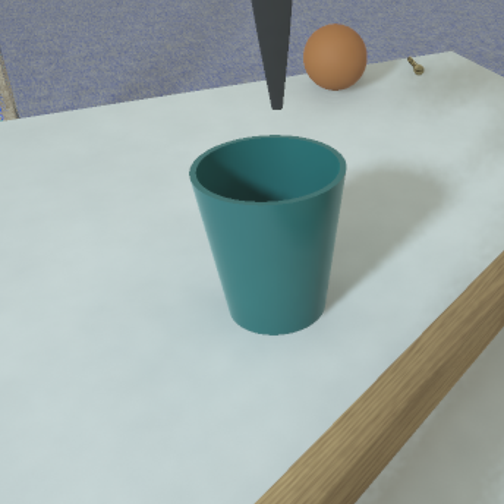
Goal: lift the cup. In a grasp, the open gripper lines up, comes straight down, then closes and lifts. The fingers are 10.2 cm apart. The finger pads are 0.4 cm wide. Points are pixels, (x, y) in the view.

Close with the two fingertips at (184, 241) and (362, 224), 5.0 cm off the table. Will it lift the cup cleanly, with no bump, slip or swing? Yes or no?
Yes
